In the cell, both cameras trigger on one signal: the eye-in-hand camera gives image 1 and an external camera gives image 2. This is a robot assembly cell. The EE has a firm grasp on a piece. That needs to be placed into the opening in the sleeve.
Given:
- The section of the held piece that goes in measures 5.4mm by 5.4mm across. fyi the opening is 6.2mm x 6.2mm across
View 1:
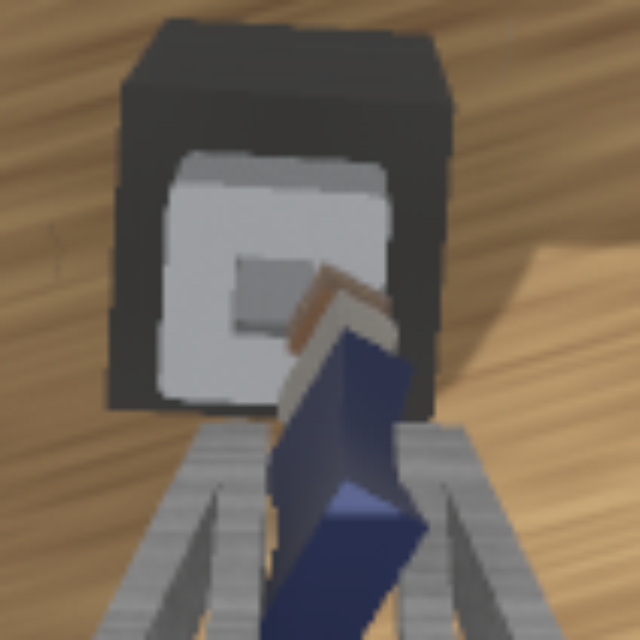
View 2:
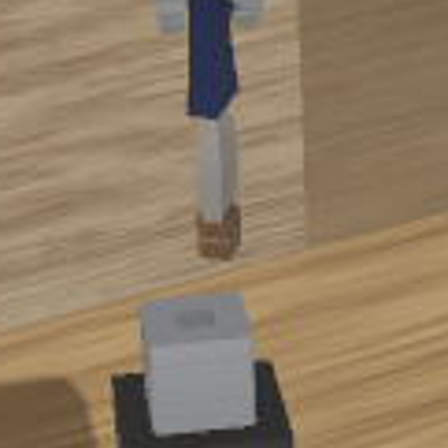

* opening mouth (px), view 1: x=273, y=297
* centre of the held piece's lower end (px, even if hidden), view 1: x=337, y=307
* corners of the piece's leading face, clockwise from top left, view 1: x=325, y=263, x=383, y=295, x=350, y=350, x=292, y=319
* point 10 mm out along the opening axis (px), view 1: x=269, y=325
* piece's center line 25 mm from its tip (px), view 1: x=336, y=411
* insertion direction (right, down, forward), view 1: [0.01, -0.15, 0.99]
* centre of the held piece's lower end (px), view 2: x=219, y=252
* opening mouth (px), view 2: x=194, y=318
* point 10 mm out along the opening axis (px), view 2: x=191, y=263
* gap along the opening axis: 11 mm
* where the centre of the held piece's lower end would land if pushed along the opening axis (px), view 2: x=223, y=310
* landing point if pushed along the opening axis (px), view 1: x=338, y=279
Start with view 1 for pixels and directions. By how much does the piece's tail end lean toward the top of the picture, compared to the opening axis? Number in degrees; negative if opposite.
-3
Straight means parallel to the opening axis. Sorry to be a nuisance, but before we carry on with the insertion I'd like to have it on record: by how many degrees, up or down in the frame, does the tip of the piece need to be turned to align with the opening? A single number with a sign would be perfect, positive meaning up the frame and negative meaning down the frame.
-3°
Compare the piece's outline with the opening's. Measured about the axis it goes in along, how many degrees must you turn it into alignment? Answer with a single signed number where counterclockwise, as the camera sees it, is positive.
+26 degrees
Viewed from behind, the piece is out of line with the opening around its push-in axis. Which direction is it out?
Clockwise
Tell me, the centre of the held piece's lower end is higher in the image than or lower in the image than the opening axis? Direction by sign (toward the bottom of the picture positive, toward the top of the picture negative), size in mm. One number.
-1
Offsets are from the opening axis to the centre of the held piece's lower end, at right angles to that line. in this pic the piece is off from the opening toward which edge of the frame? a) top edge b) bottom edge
a
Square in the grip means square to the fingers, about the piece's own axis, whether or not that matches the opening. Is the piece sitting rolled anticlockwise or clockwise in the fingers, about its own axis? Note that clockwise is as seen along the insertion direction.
clockwise
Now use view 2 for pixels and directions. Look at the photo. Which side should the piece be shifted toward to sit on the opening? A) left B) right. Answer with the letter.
A
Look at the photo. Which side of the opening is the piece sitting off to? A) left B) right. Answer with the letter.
B
